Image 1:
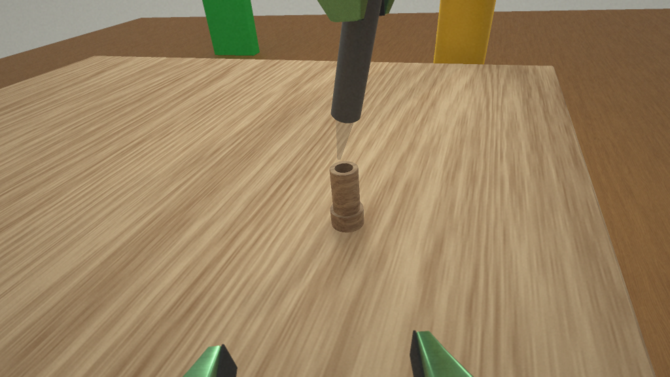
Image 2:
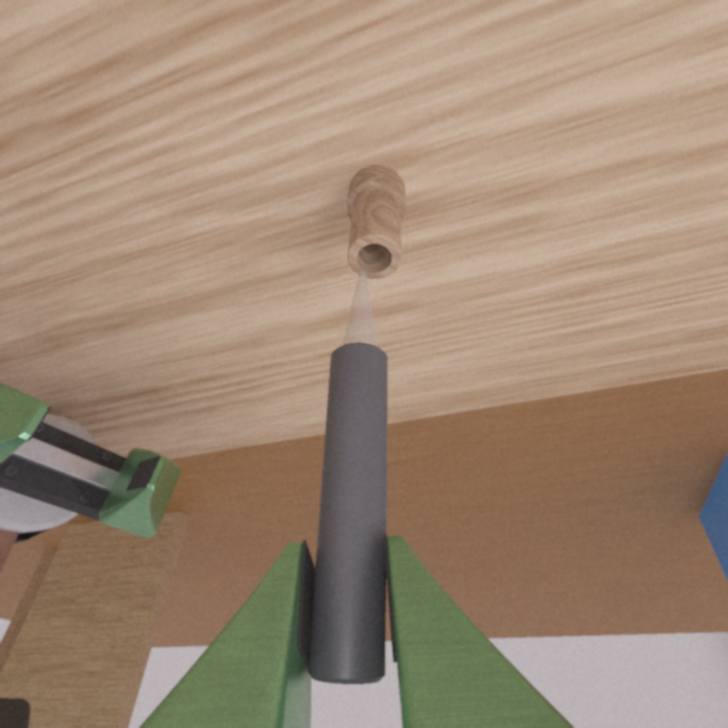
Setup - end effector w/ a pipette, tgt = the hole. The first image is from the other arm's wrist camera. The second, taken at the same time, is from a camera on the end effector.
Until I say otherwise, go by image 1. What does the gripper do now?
Tilt the pipette's rear end 11° left and 9° away from the camera, pivoting on its tip. Move the pipette 2.4 mm right and 2.4 mm away from the camera. Then guide it straight in.

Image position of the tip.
(338, 158)

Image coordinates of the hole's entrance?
(343, 167)

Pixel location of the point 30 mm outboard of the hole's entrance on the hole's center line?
(340, 120)

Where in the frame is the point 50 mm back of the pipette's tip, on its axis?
(351, 78)

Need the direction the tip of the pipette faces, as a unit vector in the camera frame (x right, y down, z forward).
[-0.12, 0.74, 0.66]

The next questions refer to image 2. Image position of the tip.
(362, 272)

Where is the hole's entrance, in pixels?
(374, 258)

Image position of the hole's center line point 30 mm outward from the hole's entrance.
(371, 324)

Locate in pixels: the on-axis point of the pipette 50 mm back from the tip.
(356, 429)

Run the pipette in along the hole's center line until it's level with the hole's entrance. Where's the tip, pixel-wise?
(363, 257)

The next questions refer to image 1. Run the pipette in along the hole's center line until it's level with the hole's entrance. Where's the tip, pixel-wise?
(339, 170)

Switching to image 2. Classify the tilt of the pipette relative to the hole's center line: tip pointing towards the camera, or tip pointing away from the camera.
Towards

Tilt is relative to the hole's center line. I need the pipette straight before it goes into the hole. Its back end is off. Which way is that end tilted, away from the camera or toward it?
Away from the camera.
